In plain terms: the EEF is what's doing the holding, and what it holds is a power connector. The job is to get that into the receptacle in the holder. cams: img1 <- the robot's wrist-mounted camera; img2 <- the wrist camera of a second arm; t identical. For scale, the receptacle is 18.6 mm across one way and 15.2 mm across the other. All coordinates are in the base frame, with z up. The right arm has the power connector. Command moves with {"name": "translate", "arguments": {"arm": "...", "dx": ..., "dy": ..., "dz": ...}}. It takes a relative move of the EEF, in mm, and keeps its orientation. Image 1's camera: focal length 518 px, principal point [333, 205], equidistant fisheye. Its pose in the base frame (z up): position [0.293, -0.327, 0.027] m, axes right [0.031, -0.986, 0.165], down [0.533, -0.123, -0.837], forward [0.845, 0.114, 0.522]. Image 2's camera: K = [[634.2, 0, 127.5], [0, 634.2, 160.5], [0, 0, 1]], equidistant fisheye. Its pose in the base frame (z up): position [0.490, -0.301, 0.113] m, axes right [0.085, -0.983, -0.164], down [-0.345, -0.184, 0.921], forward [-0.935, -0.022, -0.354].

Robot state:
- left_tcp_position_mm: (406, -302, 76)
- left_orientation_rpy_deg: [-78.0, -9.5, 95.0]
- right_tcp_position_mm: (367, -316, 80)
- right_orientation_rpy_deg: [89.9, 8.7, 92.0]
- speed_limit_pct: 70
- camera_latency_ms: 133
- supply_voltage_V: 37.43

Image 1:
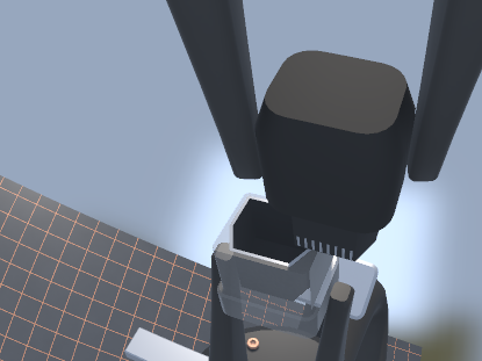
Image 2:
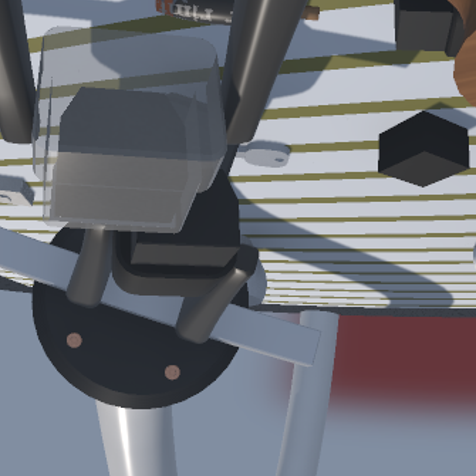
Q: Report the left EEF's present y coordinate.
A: -302 mm
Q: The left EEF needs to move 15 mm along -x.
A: {"name": "translate", "arguments": {"arm": "left", "dx": -15, "dy": 0, "dz": 0}}
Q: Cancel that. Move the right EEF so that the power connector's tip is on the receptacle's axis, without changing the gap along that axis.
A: {"name": "translate", "arguments": {"arm": "right", "dx": 0, "dy": 14, "dz": 1}}
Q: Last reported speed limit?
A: 70%
